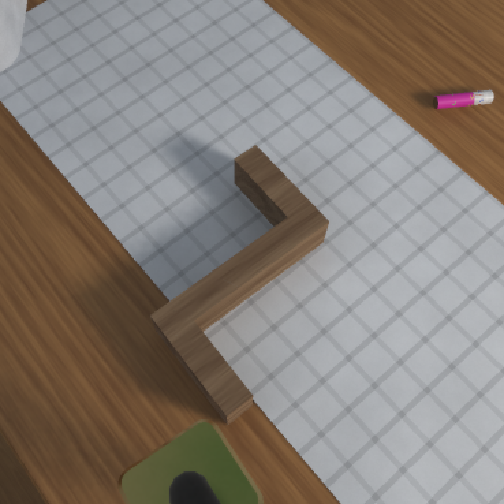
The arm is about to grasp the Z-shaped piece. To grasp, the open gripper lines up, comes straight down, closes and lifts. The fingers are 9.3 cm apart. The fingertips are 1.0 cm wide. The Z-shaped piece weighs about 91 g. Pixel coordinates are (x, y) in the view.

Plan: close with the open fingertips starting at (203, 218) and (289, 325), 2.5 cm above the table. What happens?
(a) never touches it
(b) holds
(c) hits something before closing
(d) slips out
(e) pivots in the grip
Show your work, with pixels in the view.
Way in: clear.
The fingers overlap it by 0.7 cm from their tips.
Width at the pads: 1.9 cm
Once gripped, the pads press on it head-on.
Weight: about 91 g
Center of mass: (242, 276), 0.2 cm horizontally from the middle of where it's gripped
The pads can hold that.
Answer: b
